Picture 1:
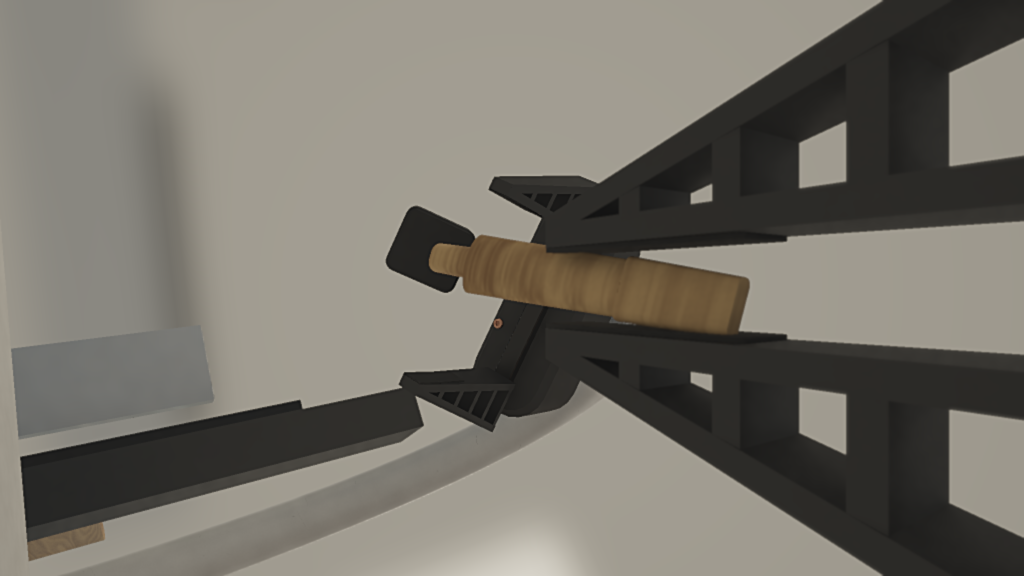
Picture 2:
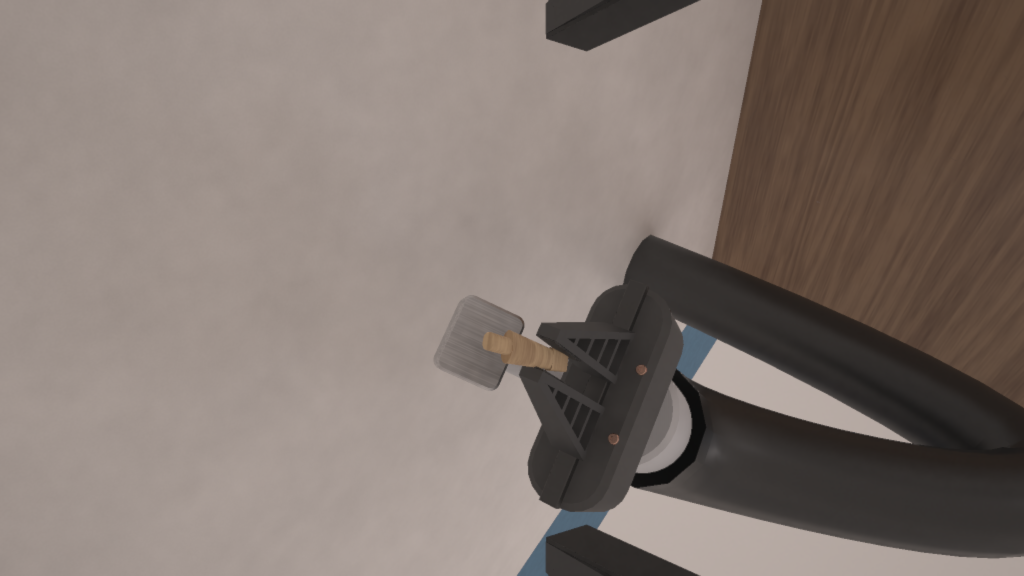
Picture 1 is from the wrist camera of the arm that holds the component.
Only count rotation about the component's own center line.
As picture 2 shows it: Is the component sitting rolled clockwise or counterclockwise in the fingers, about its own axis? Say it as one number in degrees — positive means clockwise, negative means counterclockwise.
-14
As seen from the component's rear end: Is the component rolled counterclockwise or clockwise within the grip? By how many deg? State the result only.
14° clockwise
